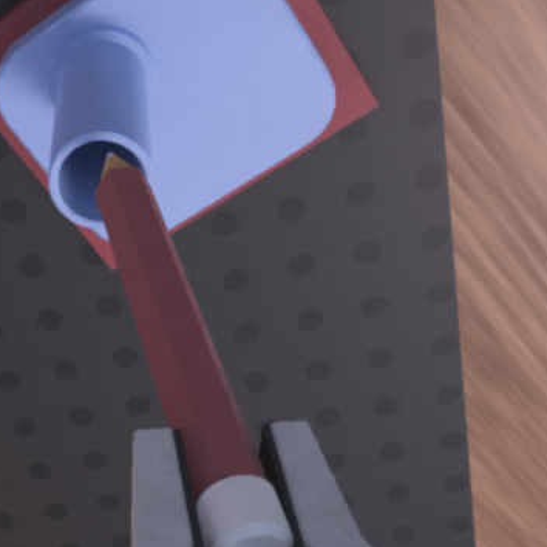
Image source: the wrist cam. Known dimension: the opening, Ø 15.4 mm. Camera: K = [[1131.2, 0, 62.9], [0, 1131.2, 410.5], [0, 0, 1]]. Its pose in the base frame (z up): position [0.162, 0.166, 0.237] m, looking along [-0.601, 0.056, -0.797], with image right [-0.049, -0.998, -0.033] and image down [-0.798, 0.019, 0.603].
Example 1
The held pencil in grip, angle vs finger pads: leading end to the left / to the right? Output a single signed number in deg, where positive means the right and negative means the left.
-5
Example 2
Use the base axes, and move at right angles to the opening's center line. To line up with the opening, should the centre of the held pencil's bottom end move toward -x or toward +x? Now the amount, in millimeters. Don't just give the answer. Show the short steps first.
Move to the right ≈ -1.5 mm, along [-0.03, -1.00, 0.00]
Move away from the viewer ≈ 5.9 mm, along [-1.00, 0.03, 0.00]
x: -1.5 × -0.03 + 5.9 × -1.0 = -5.9 mm
Final answer: 5.9 mm -x
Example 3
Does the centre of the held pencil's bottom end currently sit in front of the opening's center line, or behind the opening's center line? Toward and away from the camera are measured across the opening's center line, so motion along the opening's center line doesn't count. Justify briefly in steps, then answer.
Leading end at [109, 154], opening at [101, 182]
Gap along the axis ≈ 1.4 mm
Pushed straight in, it lands at [109, 151]
Its miss has a component of 31.4 px toward the viewer
Scale that way ≈ 5.34 px/mm
Offset = 31.4 / 5.34 = 5.9 mm
Final answer: in front
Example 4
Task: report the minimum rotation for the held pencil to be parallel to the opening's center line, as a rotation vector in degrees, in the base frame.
[-10, 4, 0]
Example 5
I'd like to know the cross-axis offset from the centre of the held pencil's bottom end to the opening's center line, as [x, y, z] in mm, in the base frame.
[-5.8, 1.7, 0.0]
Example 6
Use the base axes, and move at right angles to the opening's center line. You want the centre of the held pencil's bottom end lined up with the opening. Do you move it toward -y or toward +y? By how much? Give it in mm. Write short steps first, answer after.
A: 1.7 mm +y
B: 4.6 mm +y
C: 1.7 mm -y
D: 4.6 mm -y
Move to the right ≈ -1.5 mm, along [-0.03, -1.00, 0.00]
Move away from the viewer ≈ 5.9 mm, along [-1.00, 0.03, 0.00]
y: -1.5 × -1.0 + 5.9 × 0.03 = 1.7 mm
Final answer: A
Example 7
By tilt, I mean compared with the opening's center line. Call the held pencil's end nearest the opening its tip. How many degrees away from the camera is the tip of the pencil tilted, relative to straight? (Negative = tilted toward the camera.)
-4°
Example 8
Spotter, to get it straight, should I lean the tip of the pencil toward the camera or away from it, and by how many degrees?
Away from the camera, 4°
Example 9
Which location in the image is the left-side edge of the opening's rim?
[57, 182]
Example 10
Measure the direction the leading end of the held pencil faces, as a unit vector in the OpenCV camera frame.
[-0.14, -0.65, 0.75]
